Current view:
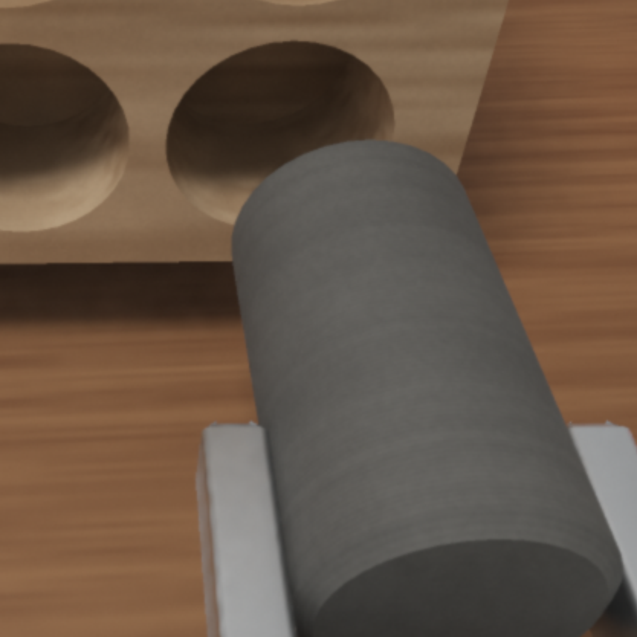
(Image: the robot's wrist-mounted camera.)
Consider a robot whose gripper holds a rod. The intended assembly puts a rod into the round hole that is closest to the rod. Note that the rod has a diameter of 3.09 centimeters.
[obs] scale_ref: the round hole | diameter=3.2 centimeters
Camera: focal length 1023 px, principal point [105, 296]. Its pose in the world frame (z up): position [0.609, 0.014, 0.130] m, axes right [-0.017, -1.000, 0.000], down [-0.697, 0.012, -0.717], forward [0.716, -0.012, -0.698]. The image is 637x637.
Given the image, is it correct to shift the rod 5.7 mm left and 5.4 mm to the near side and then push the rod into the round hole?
Yes. It's already straight, so go ahead.

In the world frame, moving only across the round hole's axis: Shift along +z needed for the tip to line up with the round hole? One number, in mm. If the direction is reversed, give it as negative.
3.2

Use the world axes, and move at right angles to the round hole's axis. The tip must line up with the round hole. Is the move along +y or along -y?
+y

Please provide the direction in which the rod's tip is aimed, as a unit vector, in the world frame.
[1.00, 0.00, 0.00]

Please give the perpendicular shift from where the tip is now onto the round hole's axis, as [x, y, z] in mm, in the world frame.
[0.0, 7.2, 3.2]

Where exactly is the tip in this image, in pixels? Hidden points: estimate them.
[345, 226]

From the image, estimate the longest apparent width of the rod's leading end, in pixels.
208 px

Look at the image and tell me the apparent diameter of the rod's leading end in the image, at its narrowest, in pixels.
149 px

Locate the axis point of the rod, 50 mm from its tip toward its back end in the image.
[440, 558]

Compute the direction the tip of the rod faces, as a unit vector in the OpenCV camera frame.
[-0.02, -0.70, 0.72]

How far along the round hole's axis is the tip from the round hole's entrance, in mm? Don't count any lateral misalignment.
14.7 mm

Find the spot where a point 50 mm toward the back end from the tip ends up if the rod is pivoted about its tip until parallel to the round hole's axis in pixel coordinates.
[440, 558]

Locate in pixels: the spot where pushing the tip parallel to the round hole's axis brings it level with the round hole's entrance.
[326, 160]
